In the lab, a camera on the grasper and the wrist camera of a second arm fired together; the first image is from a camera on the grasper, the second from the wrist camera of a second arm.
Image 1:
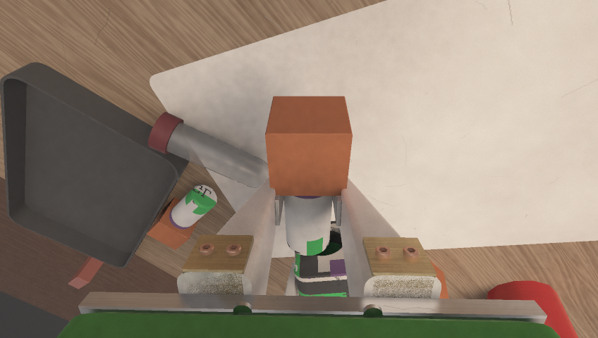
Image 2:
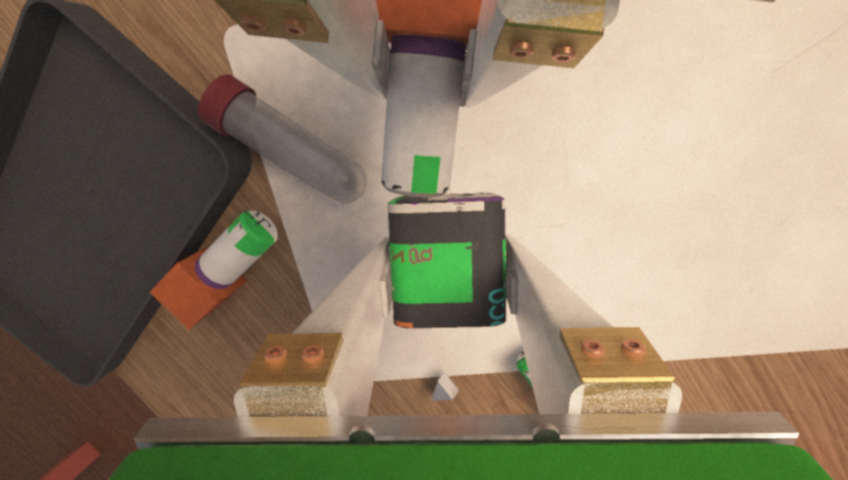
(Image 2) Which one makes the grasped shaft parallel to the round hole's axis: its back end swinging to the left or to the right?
left
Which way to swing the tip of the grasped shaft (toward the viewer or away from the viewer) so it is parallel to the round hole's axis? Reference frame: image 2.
toward
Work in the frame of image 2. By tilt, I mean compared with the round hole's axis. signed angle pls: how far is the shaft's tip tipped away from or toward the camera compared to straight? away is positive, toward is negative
+9°
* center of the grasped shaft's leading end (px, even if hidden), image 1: (307, 239)
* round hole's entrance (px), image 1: (323, 239)
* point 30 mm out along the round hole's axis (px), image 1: (317, 201)
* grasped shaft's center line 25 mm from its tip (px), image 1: (308, 211)
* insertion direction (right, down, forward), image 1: [0.15, 0.86, 0.48]
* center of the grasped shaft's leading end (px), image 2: (414, 190)
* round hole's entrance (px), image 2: (439, 196)
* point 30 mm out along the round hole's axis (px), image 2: (436, 117)
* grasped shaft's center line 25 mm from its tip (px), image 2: (421, 125)
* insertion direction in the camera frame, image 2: [0.04, 0.99, 0.15]
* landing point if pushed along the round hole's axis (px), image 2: (415, 197)
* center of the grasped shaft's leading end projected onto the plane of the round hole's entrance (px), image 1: (308, 242)
